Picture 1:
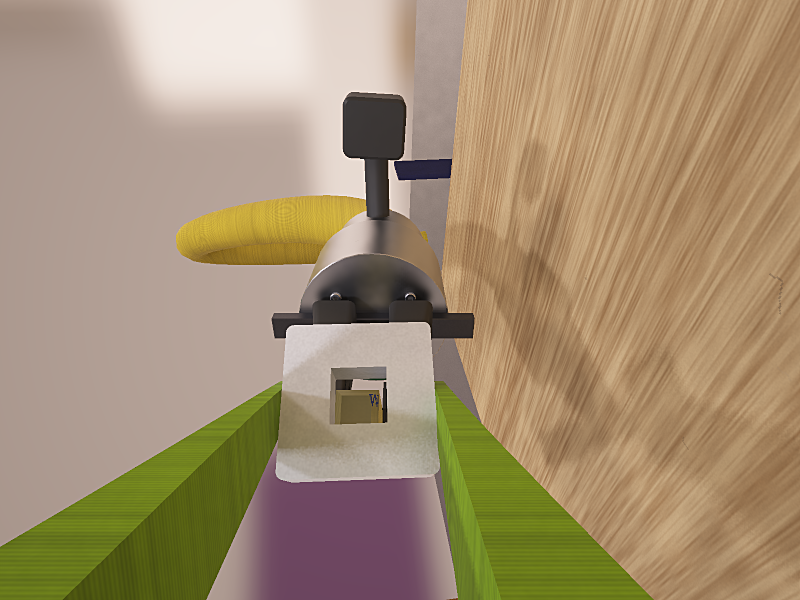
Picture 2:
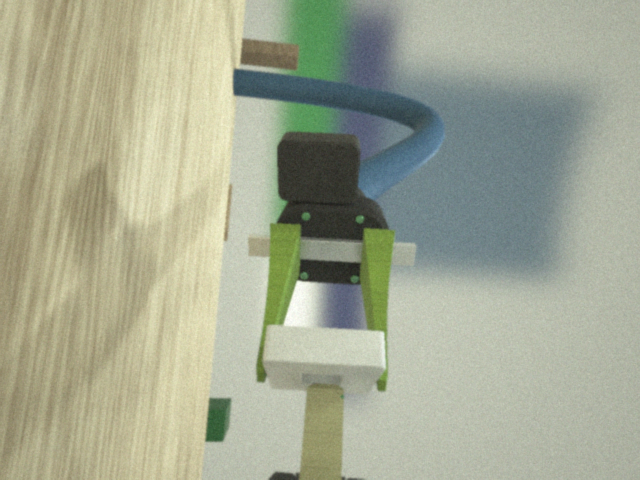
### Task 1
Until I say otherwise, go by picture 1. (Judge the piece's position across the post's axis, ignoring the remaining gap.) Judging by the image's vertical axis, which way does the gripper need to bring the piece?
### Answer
Down
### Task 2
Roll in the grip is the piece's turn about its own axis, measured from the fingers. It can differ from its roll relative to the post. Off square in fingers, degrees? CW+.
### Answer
-2°
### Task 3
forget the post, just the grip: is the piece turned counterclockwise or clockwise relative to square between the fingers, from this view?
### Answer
counterclockwise
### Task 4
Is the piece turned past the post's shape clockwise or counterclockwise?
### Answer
counterclockwise
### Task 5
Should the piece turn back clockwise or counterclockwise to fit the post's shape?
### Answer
clockwise
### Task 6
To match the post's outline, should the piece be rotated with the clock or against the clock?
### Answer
with
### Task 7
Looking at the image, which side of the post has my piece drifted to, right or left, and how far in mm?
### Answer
Right, 2 mm
